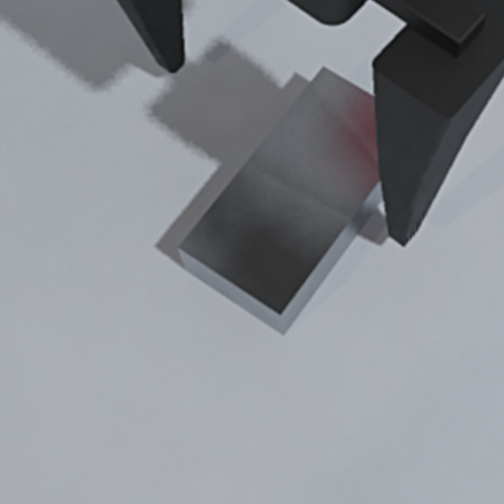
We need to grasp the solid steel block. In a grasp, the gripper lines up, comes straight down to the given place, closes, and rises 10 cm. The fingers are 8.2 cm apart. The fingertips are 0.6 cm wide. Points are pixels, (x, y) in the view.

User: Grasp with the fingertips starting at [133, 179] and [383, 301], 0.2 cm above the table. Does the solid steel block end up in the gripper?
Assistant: Yes.
